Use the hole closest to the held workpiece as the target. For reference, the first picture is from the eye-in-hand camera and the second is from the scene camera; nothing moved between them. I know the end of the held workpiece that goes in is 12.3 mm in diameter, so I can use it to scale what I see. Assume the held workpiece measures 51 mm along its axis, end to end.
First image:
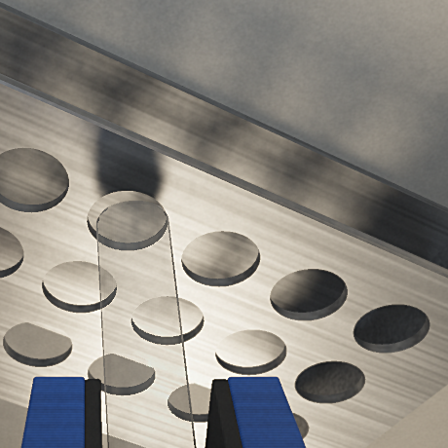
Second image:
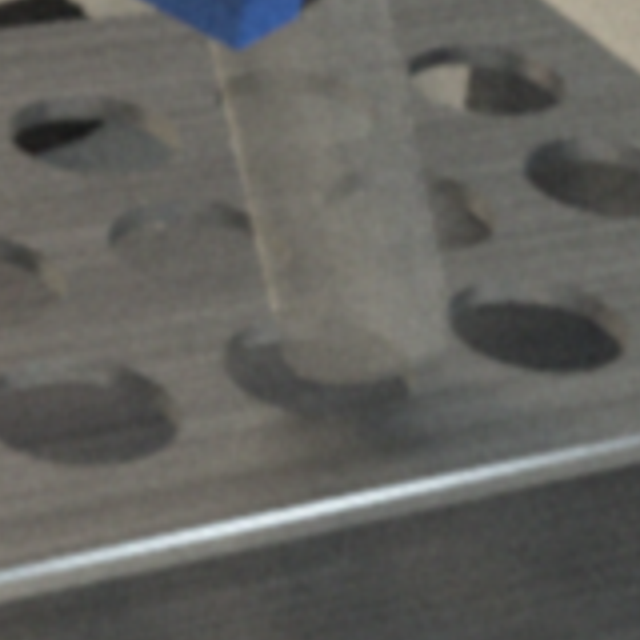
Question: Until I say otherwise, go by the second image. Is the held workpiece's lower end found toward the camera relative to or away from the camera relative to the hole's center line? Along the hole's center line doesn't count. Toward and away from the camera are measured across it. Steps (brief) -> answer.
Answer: The second image: tip at (370, 350), hole at (318, 365)
The first image: tip at (131, 216), hole at (127, 221)
Let g be the gap along the axis, d the offset away from the second image's camera, and s the offset to the right in the second image
s ≈ 3.6 mm
In the second image it looks 1.6 mm out along the axis: 0.86 g + 0.51 d = 1.6
In the first image it looks 0.8 mm across the axis (right is positive): -0.88 d - 0.48 s = 0.8
Solving: g = 3.6 mm, d = -2.9 mm
=> toward

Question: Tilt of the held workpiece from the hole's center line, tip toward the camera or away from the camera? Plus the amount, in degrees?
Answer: 6 degrees toward

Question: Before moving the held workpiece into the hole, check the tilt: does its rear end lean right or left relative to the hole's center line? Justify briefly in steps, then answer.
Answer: Tip at (370, 350)
20 mm back along its center line: (312, 90)
If it were straight, that would be at (405, 99)
The difference has a component of 93.8 px left
At about 14.53 px/mm, that's 93.8 / 14.53 = 6.5 mm
Its rear end leans asin(6.5 / 20) = 19° that way, so its tip points right
=> left

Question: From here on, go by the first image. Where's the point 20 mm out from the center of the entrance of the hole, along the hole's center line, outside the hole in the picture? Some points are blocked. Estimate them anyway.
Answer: (127, 311)

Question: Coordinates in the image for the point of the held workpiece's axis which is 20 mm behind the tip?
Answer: (142, 333)

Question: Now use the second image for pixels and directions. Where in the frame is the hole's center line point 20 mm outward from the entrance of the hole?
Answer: (350, 121)

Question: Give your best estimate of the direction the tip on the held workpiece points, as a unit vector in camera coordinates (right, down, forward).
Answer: [0.20, 0.87, 0.45]

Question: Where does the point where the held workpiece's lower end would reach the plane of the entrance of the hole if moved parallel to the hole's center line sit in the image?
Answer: (364, 392)

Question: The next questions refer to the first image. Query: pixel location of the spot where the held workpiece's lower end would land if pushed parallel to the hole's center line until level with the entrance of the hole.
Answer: (131, 202)
